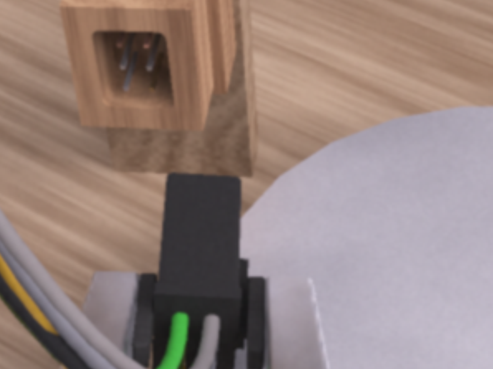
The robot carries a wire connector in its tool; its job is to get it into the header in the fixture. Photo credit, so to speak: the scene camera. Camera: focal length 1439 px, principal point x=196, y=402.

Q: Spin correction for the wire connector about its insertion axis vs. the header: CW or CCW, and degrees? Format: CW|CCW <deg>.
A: CCW 7

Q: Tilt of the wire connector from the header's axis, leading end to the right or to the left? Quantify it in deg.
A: Left, 6 degrees

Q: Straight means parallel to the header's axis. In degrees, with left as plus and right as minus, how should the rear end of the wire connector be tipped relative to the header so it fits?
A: +6°

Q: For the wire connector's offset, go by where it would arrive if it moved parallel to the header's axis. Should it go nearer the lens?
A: Yes

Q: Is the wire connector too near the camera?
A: No

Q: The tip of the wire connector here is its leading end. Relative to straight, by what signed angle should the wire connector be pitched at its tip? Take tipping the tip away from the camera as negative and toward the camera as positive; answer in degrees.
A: +5°

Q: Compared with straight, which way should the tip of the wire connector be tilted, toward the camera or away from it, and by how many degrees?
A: Toward the camera, 5°

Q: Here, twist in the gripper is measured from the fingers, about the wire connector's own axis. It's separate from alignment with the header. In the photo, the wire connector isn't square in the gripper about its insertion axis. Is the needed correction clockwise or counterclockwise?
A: Counterclockwise
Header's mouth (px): x=133, y=70
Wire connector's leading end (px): x=202, y=210
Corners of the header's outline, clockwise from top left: x=90, y=30, x=165, y=32, x=174, y=109, x=103, y=106
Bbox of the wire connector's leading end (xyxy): [163, 170, 242, 248]
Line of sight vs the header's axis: 41 degrees
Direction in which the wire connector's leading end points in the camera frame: [0.04, -0.75, 0.66]
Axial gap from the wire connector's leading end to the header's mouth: 23 mm
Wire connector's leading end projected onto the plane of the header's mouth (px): x=224, y=108
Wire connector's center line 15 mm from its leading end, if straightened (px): x=185, y=285
